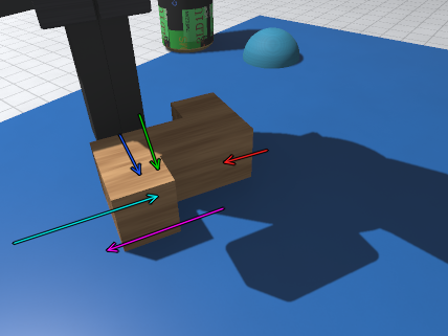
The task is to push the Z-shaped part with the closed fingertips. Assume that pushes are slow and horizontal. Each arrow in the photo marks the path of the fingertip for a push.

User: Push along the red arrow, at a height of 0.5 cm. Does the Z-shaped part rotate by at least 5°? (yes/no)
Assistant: no
